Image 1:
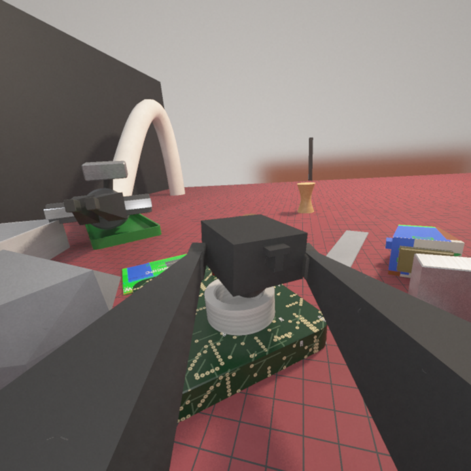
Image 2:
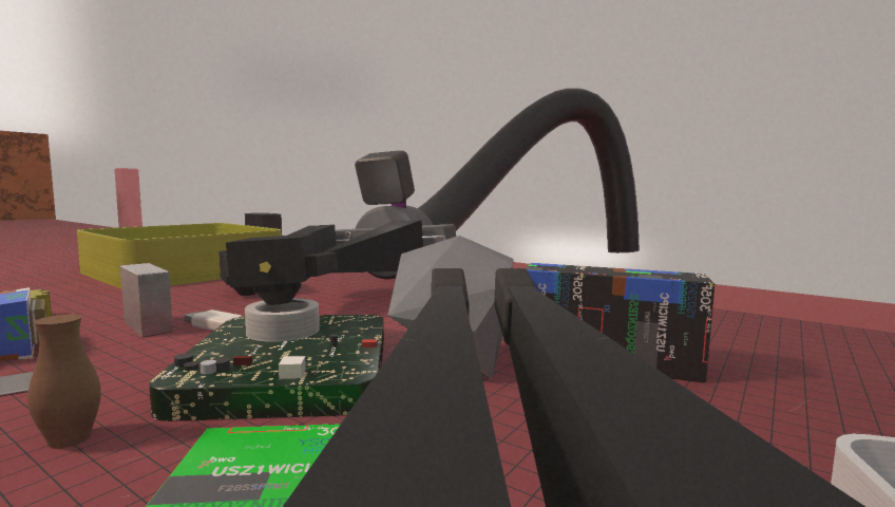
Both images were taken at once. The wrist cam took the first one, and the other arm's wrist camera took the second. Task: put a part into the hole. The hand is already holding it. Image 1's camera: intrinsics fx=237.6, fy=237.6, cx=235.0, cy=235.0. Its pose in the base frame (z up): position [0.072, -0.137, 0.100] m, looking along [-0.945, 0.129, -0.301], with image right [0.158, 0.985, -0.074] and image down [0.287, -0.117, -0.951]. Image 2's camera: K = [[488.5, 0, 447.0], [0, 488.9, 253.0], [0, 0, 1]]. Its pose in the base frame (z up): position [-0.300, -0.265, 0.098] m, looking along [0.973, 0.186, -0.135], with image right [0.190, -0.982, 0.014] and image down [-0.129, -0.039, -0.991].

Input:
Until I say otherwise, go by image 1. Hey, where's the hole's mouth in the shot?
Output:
[239, 289]
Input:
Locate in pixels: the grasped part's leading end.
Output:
[248, 291]
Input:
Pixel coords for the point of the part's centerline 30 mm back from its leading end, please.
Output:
[249, 240]
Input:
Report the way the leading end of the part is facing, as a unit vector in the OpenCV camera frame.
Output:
[-0.01, 0.95, 0.31]
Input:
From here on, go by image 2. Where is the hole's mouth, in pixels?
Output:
[282, 305]
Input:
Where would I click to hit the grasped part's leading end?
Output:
[279, 302]
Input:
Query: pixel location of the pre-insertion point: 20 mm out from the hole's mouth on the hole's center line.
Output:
[281, 271]
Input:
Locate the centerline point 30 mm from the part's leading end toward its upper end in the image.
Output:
[274, 251]
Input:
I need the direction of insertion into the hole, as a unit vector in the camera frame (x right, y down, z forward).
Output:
[-0.01, 0.99, 0.13]
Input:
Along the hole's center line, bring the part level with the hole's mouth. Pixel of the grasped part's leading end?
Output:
[279, 303]
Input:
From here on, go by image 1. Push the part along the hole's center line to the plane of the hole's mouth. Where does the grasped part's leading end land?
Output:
[248, 292]
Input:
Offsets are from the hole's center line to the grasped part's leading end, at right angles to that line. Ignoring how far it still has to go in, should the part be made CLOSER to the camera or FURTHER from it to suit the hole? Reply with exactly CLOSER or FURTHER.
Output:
FURTHER
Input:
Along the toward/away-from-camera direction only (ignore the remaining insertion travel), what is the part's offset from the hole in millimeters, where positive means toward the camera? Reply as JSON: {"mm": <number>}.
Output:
{"mm": 3.3}
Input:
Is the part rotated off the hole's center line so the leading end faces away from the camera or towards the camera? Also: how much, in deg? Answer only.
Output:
away, 0.7°
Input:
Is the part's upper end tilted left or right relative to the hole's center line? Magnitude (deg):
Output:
right, 4.8°
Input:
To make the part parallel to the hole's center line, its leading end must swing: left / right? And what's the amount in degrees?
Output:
right, 4.8°
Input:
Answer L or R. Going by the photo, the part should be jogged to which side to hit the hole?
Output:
L
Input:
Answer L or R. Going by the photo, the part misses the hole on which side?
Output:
R
